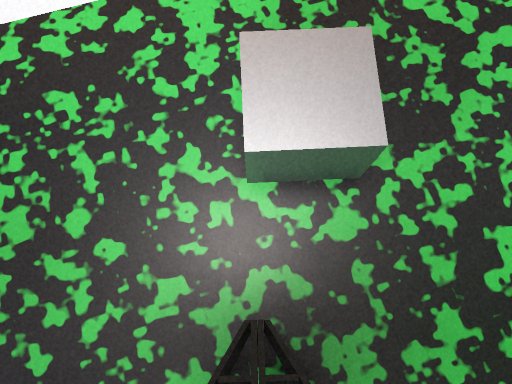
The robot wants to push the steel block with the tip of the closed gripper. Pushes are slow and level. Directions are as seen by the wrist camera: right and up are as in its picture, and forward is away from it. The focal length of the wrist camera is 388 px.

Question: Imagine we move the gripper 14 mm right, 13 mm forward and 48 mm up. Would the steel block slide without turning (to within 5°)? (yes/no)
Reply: yes
